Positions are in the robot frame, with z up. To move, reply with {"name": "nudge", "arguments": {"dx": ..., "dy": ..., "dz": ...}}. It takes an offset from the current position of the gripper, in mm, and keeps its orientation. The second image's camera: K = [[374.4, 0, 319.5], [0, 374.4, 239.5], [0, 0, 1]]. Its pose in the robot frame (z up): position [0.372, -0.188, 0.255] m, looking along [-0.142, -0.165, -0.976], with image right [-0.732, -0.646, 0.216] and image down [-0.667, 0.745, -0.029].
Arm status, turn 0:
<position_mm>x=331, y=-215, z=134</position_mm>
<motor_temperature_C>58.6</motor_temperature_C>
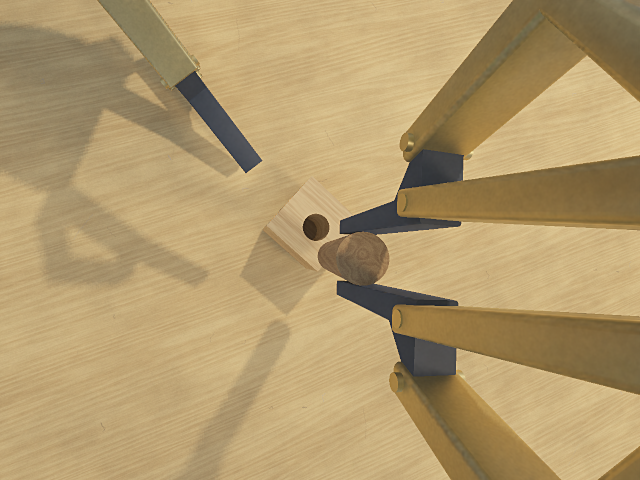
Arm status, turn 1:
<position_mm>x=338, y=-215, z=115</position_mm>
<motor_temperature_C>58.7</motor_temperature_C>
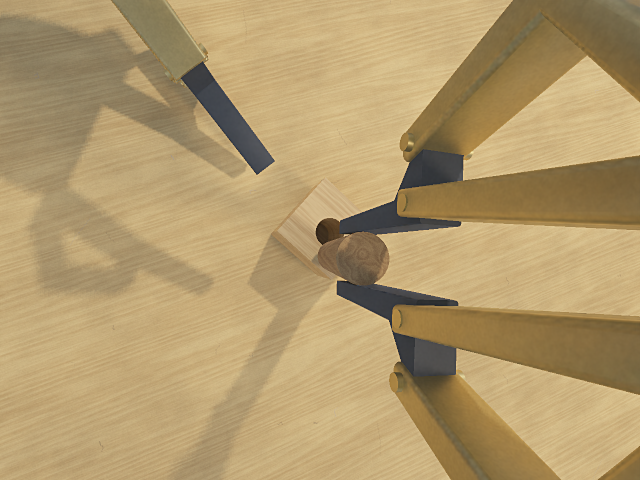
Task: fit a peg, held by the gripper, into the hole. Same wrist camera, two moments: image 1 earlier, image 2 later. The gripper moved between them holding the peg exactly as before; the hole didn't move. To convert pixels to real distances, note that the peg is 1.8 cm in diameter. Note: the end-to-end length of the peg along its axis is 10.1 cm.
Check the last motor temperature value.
58.7 C
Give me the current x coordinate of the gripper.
338 mm
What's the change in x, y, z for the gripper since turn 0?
x=7, y=0, z=-19
